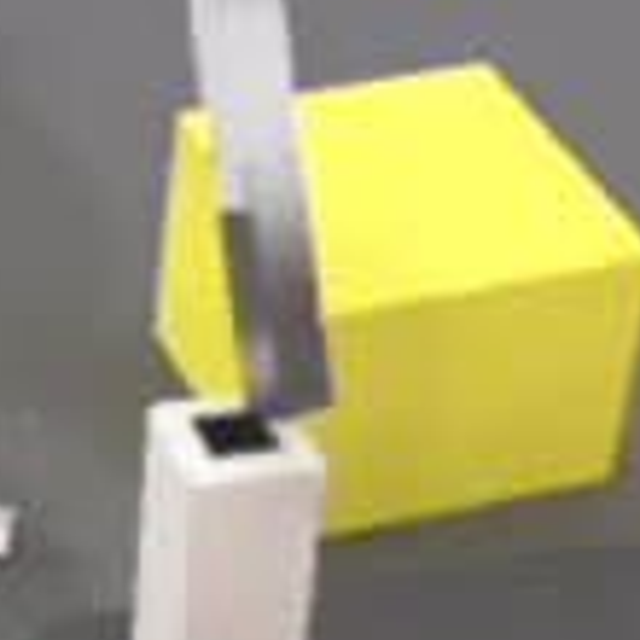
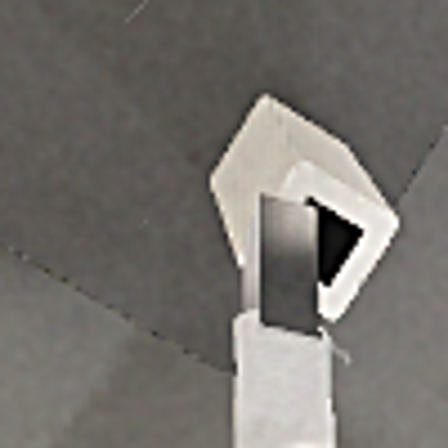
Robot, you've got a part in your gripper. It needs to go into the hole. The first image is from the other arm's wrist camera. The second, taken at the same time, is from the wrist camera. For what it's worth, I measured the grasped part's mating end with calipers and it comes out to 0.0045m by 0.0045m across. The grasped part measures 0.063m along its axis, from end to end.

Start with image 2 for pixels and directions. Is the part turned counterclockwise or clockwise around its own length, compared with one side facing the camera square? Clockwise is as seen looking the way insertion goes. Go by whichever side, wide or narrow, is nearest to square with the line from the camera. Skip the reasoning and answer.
Clockwise

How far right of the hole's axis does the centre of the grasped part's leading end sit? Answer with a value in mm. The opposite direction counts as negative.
-3.3

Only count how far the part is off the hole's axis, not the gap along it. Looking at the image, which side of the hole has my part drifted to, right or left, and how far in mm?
Left, 3.3 mm

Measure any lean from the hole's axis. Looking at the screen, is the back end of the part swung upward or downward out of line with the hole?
downward

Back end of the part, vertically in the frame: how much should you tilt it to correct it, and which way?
18°, up

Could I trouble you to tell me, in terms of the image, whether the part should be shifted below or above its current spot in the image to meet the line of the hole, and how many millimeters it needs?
Below, 2.0 mm
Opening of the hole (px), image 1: (235, 433)
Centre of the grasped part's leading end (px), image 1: (288, 407)
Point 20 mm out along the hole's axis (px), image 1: (256, 186)
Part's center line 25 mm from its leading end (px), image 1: (243, 62)
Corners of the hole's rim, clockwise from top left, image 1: (188, 417), (257, 408), (283, 449), (212, 458)
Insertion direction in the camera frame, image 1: [0.01, 0.87, 0.50]
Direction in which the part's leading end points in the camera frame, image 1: [0.16, 0.96, 0.23]
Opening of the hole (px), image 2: (318, 242)
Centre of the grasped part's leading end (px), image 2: (278, 223)
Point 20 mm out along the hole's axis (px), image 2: (352, 308)
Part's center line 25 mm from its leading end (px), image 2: (283, 411)
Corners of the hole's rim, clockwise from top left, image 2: (309, 198), (363, 231), (327, 285), (274, 253)
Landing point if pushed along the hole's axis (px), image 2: (277, 219)
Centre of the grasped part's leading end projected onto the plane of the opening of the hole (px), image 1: (287, 425)

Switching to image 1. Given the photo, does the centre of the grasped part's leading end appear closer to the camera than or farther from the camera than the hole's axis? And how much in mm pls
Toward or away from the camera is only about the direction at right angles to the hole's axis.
Farther, 1.6 mm

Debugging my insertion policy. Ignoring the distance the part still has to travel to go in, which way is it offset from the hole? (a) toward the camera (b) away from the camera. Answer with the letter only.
b
